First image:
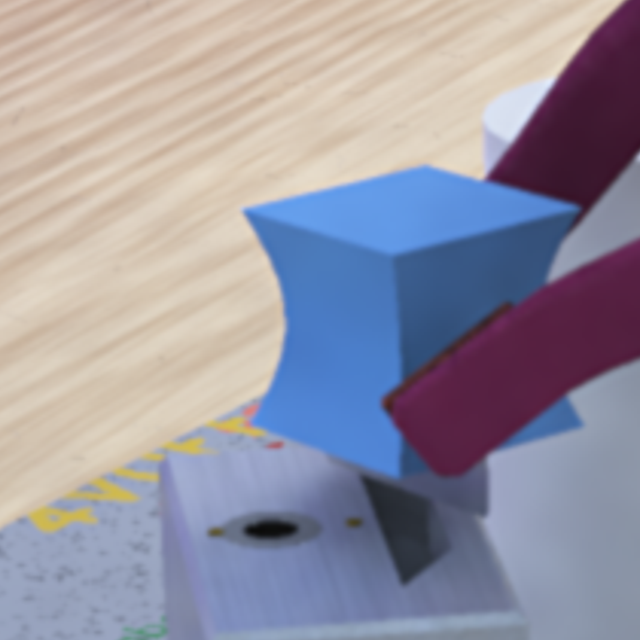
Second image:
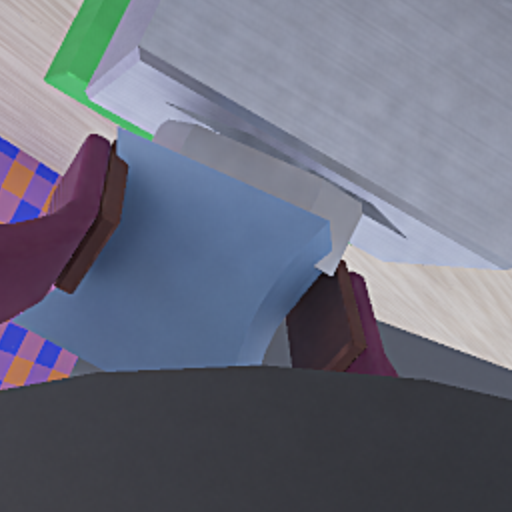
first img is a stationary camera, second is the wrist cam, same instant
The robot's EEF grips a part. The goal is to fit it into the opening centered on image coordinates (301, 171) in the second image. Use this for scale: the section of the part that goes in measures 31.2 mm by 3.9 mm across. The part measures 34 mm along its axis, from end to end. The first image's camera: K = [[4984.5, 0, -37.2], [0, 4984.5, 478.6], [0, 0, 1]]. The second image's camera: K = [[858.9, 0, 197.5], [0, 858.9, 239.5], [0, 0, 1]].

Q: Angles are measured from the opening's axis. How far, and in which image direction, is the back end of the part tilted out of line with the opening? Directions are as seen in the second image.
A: 2° to the left

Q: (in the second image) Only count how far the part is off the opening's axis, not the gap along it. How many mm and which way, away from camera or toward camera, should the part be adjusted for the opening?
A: 4.3 mm away from the camera.

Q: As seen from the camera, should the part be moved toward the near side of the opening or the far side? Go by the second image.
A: far

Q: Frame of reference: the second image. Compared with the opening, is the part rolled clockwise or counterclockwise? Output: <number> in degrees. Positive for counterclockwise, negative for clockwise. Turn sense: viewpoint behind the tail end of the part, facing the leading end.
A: 31

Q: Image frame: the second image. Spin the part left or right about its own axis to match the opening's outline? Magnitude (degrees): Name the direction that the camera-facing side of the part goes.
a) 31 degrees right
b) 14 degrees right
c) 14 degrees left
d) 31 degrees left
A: a

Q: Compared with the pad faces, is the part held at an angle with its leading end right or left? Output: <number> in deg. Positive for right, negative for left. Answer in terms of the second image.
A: 2
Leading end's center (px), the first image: (417,486)
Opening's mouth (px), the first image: (408,519)
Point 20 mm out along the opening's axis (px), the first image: (404,359)
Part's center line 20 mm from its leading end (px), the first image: (413,325)
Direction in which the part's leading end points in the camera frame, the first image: [0.06, 0.95, 0.31]
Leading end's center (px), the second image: (260,155)
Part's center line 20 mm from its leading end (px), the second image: (192,286)
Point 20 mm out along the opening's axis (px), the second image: (241,300)
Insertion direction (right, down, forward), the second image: [0.43, -0.90, 0.12]
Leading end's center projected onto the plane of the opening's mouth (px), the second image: (264,146)
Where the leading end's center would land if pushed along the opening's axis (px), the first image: (418,497)
